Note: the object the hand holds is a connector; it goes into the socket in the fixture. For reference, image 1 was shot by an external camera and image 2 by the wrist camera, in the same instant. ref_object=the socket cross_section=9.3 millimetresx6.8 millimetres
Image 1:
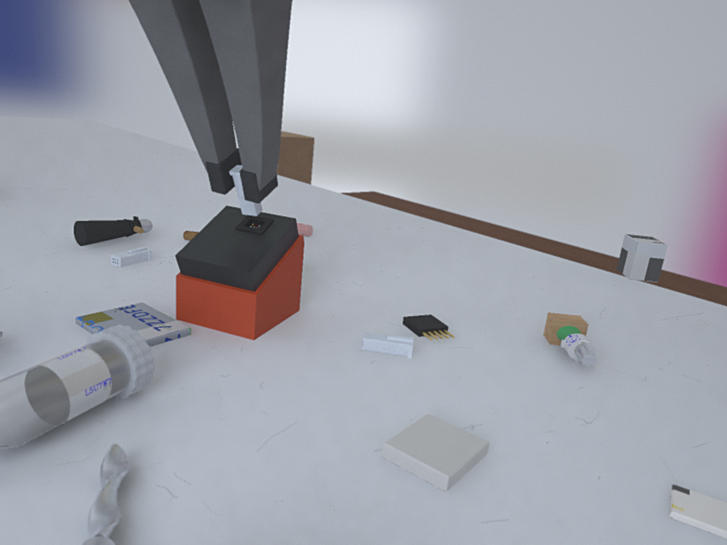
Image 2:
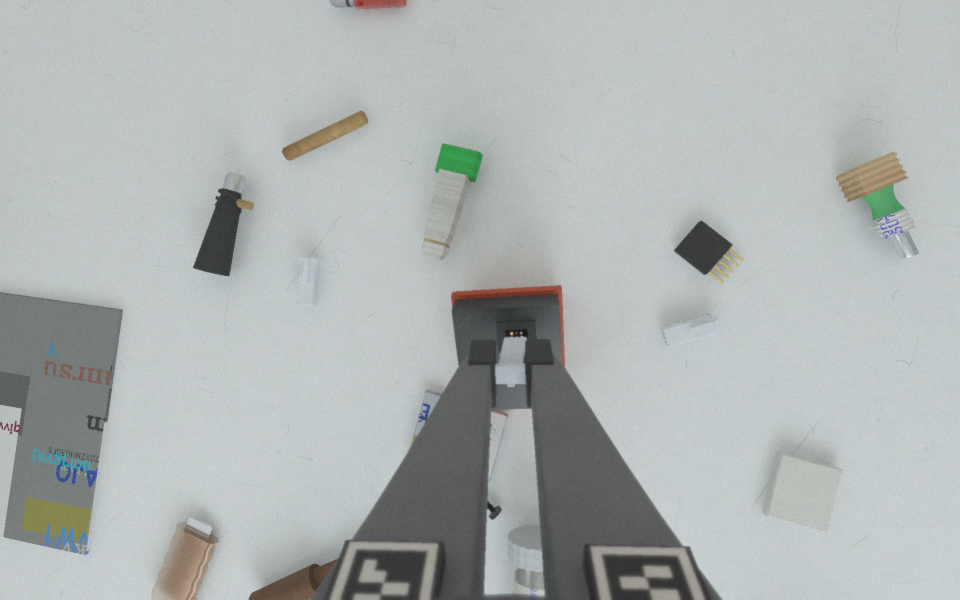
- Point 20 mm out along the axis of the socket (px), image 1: [248, 190]
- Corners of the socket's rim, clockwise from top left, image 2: [504, 330], [527, 328], [528, 344], [505, 345]
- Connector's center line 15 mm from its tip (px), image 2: [512, 362]
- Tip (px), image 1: [252, 212]
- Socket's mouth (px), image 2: [516, 337]
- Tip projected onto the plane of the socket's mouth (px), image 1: [254, 223]
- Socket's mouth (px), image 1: [254, 223]
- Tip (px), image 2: [516, 344]
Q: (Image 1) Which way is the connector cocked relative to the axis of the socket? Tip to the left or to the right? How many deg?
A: 2° right
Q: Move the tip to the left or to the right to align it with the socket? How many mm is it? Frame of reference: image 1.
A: 0.1 mm left
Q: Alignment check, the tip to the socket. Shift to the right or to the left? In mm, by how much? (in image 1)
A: 0.1 mm left
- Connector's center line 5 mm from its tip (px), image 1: [250, 203]
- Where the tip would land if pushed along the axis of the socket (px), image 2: [516, 336]
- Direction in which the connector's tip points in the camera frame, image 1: [0.10, 0.80, 0.59]
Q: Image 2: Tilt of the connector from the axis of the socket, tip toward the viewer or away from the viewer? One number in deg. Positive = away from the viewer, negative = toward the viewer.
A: 1
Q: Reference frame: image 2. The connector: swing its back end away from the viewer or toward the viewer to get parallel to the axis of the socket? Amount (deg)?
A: 1° away
